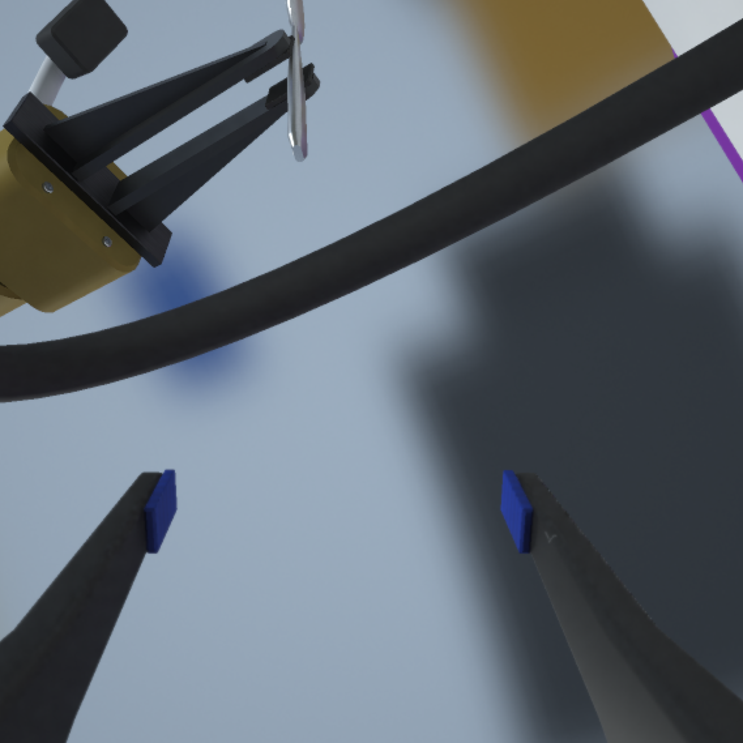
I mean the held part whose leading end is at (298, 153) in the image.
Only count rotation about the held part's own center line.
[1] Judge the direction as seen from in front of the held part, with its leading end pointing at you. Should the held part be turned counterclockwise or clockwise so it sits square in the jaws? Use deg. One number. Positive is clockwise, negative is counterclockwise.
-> -23
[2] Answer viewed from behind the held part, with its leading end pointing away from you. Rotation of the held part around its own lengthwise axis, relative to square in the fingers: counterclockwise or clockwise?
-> Counterclockwise
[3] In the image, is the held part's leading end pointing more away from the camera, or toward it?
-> Toward
